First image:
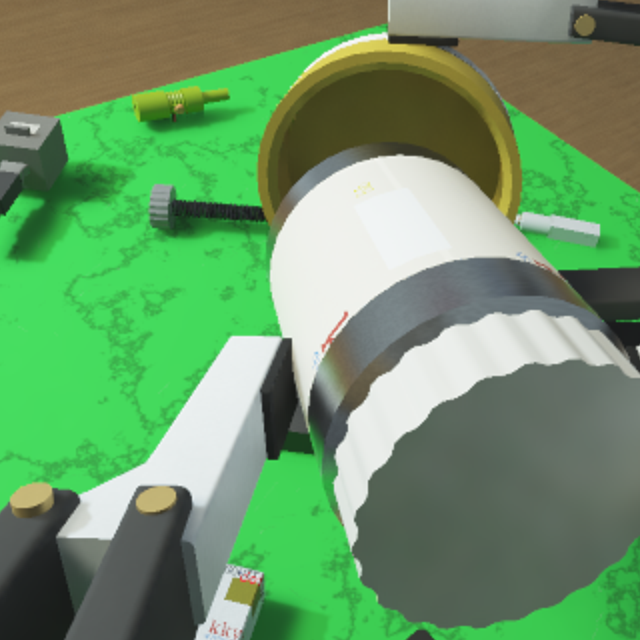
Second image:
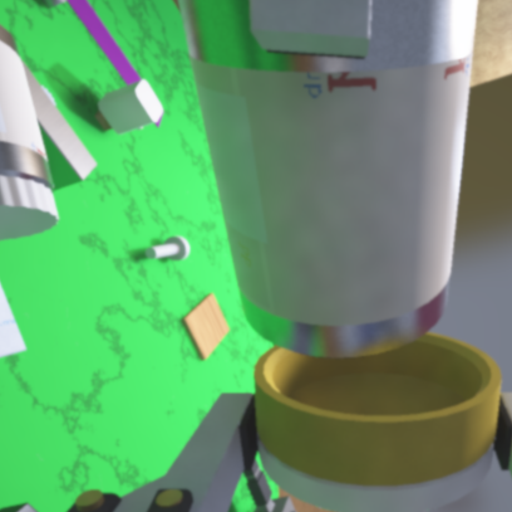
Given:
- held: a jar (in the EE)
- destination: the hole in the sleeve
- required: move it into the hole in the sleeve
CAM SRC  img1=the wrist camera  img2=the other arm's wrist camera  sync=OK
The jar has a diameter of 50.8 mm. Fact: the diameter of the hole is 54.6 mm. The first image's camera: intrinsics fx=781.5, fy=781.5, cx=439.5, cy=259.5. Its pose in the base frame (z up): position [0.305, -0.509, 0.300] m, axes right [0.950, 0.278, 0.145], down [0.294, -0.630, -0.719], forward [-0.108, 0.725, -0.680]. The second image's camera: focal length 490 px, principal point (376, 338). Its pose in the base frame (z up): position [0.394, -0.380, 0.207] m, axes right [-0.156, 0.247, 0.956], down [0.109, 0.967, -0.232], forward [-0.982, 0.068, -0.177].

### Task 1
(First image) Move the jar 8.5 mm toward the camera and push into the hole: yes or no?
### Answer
No. Swing the jar's rear end 19.0 degrees left, pivoting on its leading end. Then make that move, and guide it straight in.
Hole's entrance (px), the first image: (389, 185)
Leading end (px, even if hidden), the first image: (378, 247)
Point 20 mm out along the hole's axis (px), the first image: (382, 218)
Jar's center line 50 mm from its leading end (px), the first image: (450, 374)
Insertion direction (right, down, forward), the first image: [0.01, -0.44, 0.90]
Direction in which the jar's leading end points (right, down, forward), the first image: [-0.31, -0.45, 0.84]
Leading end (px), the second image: (345, 299)
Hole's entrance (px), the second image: (377, 363)
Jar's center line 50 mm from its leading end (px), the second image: (334, 79)
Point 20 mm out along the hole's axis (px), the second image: (379, 288)
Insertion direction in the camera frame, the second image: [-0.02, 0.95, 0.32]
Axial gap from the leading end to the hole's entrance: 16.9 mm
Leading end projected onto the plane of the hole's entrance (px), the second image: (345, 361)
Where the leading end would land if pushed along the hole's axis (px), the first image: (384, 217)

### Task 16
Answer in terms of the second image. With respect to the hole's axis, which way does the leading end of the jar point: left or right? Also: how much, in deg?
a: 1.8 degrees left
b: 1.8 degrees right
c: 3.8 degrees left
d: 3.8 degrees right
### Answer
b

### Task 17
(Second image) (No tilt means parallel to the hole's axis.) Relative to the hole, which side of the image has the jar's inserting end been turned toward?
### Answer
Right

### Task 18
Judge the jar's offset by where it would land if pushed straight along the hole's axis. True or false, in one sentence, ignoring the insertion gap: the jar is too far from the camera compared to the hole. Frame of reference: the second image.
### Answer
True, it is too far from the camera.

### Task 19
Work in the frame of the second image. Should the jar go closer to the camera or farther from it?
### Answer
Closer
